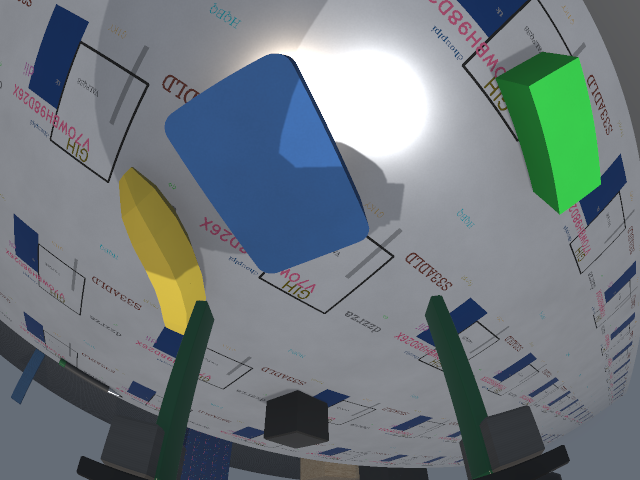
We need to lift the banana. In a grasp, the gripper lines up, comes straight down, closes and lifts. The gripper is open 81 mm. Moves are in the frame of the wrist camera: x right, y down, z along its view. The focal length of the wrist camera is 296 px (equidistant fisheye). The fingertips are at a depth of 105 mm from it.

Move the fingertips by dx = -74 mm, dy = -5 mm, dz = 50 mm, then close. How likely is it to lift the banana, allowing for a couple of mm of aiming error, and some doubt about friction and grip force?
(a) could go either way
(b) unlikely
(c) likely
c

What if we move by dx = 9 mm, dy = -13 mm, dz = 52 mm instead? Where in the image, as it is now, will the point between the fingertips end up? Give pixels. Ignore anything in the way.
(336, 263)

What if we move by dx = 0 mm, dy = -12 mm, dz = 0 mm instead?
(319, 276)
